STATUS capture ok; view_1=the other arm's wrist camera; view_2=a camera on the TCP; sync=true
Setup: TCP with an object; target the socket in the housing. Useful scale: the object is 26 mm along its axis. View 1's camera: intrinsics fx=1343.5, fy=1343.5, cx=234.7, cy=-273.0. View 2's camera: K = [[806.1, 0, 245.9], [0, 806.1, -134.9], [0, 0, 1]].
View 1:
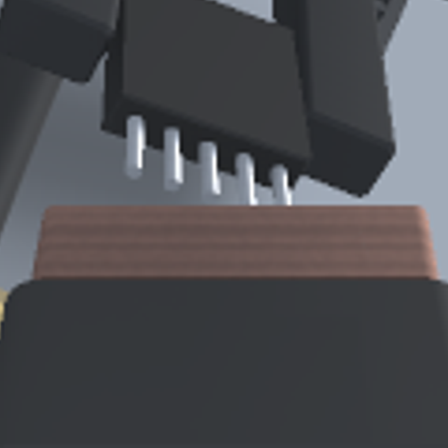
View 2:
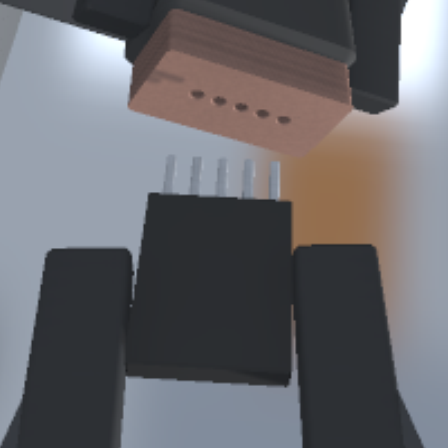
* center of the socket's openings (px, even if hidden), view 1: (235, 282)
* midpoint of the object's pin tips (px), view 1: (210, 197)
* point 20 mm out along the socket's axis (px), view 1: (235, 117)
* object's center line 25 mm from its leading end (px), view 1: (201, 21)
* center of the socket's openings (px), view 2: (240, 107)
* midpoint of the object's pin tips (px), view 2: (223, 160)
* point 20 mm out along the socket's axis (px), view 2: (240, 246)
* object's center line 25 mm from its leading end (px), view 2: (208, 363)
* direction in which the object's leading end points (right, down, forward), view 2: [0.05, -0.62, 0.78]
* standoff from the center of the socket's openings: 8.3 mm
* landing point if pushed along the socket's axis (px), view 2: (224, 107)
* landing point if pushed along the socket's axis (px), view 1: (208, 272)

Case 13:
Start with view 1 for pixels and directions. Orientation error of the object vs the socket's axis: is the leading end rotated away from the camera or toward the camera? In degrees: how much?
away, 1°

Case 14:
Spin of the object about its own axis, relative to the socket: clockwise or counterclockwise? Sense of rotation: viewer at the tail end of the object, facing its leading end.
counterclockwise

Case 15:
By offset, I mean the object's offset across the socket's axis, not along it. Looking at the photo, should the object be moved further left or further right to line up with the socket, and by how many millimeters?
Further right, 2.1 mm

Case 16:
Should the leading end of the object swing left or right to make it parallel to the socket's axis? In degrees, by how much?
left, 3°

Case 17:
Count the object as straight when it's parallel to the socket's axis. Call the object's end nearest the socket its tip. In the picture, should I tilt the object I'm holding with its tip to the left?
Yes
